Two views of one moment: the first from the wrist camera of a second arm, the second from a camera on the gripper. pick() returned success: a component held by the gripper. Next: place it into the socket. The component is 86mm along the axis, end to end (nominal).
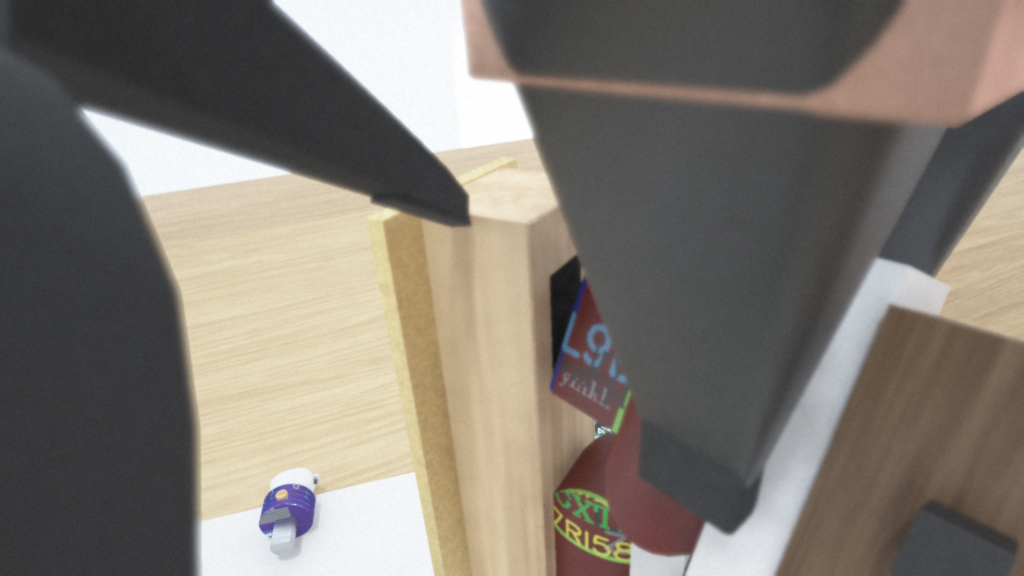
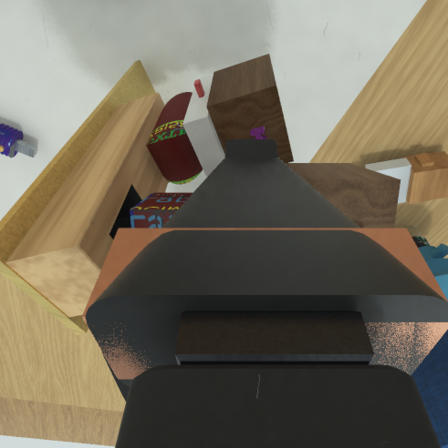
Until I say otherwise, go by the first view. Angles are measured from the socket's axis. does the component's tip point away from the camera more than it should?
yes
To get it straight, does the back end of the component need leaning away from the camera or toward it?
Away from the camera
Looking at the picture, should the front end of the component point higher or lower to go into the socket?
lower
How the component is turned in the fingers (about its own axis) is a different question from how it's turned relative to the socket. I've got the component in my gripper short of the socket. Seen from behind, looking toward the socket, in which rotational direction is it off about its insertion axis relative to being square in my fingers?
Clockwise
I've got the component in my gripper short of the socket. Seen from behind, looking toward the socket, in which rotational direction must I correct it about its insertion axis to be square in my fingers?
Counter-clockwise
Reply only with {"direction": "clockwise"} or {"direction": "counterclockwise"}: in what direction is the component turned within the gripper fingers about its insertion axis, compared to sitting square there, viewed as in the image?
{"direction": "clockwise"}
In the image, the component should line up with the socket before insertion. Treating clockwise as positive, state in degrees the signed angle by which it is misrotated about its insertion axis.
+25°
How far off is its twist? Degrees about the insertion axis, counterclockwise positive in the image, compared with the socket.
-25
